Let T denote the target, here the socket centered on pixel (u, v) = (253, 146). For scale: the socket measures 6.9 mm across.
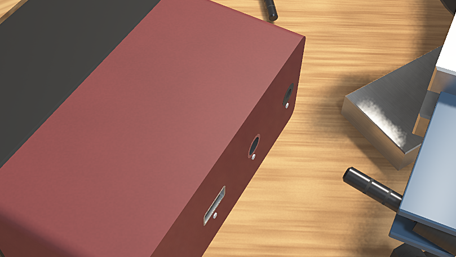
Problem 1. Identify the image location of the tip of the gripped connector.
(345,172)
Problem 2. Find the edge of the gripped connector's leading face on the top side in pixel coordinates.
(348,167)
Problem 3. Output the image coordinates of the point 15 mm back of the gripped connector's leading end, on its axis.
(382,194)
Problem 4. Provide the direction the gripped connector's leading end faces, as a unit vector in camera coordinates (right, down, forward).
[-0.82, -0.49, 0.29]
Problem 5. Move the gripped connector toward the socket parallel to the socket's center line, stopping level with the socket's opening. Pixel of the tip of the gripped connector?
(273,140)
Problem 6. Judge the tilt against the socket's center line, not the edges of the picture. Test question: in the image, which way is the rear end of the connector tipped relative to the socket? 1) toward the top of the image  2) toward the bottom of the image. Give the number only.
2
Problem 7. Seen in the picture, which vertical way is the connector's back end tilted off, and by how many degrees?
Down, 6°
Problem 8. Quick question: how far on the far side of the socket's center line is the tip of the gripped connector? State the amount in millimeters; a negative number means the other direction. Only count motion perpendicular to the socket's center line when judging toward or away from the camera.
25
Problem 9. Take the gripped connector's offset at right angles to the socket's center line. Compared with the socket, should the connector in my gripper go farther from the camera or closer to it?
It should go closer to the camera.
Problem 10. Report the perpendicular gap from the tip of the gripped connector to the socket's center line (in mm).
25 mm
